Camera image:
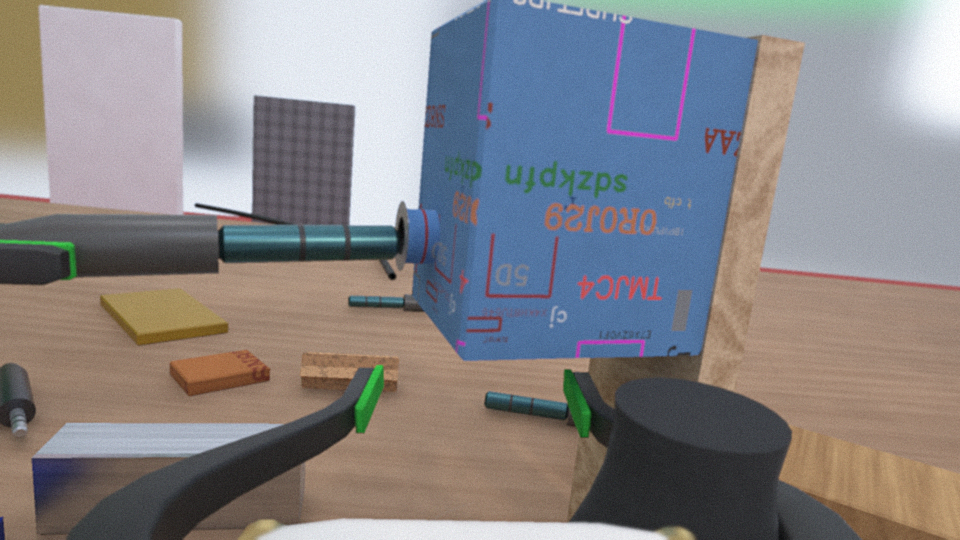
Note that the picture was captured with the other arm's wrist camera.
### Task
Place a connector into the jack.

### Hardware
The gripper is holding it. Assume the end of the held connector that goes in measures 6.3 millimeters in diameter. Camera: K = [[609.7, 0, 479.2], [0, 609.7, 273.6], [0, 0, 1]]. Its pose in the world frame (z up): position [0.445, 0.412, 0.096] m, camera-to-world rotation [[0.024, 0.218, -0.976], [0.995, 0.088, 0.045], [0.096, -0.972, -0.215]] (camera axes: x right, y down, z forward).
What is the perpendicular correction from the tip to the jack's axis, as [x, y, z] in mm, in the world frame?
[0.0, 0.0, 1.2]

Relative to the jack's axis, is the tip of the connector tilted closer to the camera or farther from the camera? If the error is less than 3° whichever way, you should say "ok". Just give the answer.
farther

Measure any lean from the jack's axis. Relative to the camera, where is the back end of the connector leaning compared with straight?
Toward the camera

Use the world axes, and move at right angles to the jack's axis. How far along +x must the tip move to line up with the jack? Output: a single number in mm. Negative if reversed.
0

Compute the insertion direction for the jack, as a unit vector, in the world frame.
[-0.29, 0.96, 0.00]

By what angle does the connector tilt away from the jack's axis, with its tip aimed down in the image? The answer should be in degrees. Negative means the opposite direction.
-3

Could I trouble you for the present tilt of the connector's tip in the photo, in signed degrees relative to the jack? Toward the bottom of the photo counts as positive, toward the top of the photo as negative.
-3°

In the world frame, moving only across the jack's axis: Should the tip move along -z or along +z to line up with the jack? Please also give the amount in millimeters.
+z, 1 mm

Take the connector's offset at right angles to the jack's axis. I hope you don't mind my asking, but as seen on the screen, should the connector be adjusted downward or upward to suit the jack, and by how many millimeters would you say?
Upward, 1 mm

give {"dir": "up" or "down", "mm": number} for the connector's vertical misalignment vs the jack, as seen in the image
{"dir": "down", "mm": 1}

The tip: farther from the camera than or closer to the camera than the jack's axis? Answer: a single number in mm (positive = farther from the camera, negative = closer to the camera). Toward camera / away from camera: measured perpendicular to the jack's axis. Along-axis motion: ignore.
0
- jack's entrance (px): (401, 235)
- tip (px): (396, 242)
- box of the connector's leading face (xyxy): [393, 230, 400, 254]
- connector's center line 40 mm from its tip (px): (148, 245)
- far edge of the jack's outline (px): (397, 235)
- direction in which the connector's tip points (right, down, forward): [0.91, -0.03, 0.40]

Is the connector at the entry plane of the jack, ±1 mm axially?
yes
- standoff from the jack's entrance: 1 mm
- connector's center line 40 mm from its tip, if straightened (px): (151, 232)
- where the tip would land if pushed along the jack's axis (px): (400, 242)
